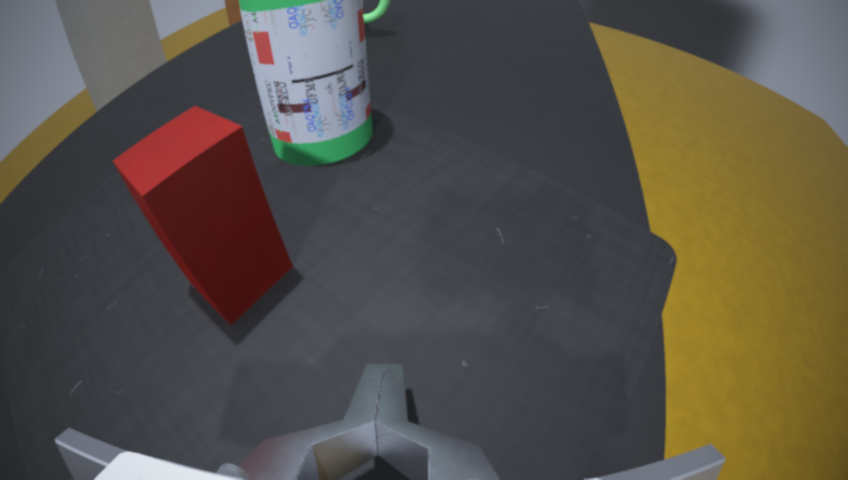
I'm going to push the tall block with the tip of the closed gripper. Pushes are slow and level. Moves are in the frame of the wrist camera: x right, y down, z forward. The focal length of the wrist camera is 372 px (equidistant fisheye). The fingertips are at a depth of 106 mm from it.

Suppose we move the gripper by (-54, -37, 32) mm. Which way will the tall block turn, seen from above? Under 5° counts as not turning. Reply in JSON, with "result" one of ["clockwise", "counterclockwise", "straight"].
{"result": "counterclockwise"}
